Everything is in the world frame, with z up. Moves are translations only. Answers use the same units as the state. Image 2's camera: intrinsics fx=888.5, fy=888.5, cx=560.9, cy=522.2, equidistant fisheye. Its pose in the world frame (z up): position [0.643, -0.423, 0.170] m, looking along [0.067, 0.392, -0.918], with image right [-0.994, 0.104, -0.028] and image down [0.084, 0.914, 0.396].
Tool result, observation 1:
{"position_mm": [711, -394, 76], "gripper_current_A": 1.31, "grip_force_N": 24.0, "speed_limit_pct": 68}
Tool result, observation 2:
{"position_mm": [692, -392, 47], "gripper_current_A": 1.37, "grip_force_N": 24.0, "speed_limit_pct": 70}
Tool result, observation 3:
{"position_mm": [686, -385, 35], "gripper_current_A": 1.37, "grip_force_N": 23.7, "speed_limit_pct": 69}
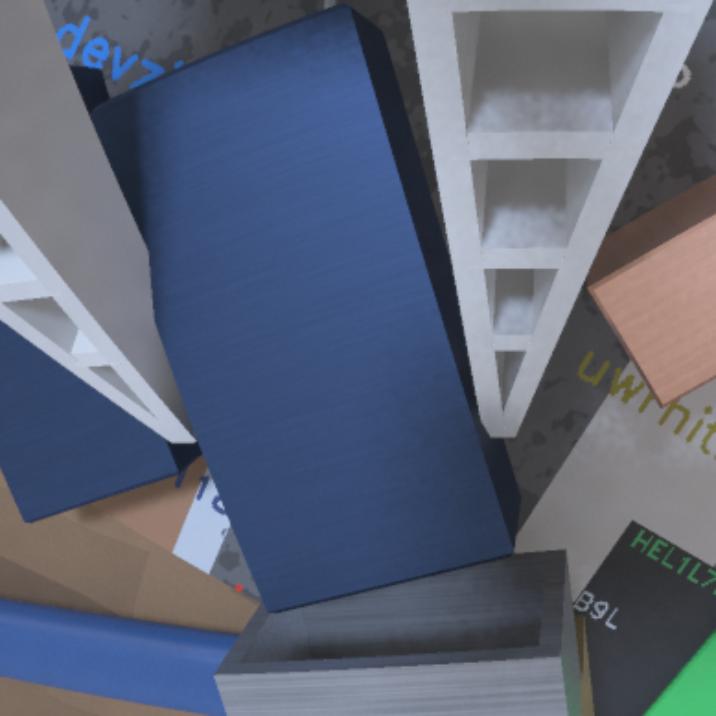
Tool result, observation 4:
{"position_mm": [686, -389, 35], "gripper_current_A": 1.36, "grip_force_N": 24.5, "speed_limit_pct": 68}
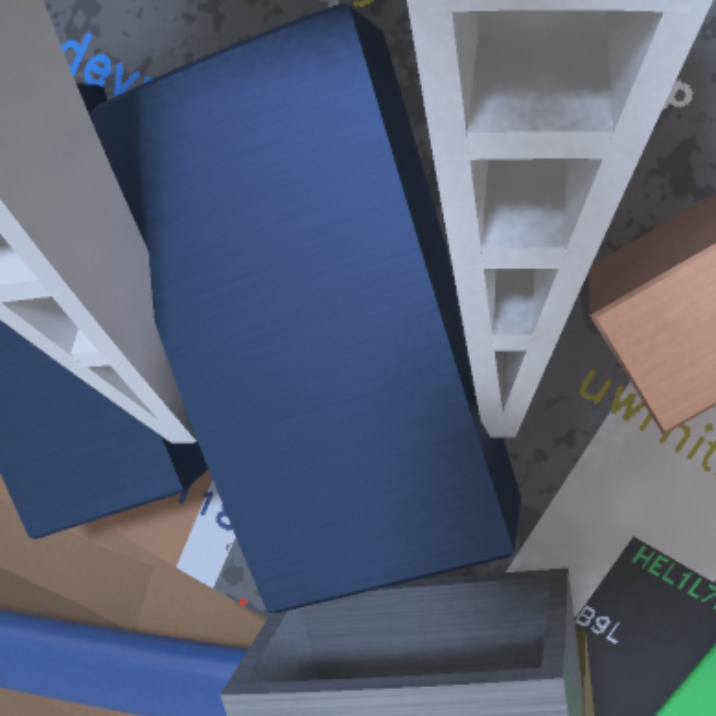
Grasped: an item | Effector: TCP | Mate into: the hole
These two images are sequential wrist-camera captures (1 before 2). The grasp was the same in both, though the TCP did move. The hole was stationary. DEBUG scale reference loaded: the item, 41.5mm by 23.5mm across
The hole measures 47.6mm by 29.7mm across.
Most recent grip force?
24.5 N
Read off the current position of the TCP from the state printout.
[686, -389, 35]
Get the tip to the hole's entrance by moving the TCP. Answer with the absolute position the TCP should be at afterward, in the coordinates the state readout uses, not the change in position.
[686, -378, 40]
